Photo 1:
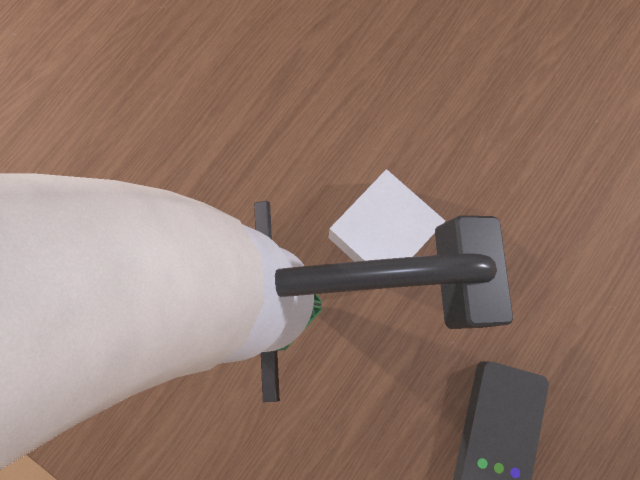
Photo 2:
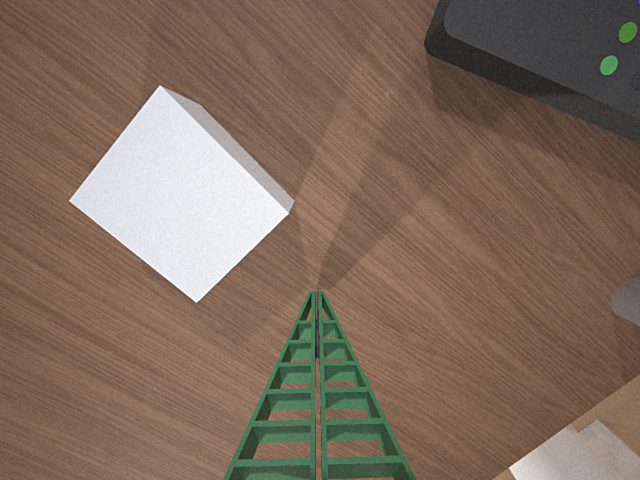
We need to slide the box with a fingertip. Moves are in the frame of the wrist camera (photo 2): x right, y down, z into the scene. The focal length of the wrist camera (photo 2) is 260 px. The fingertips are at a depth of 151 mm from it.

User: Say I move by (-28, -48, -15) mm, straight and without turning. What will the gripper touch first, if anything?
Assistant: The box

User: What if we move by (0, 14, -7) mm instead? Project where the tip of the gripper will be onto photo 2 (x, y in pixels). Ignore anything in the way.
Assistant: (316, 325)

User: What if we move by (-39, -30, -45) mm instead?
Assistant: (220, 248)
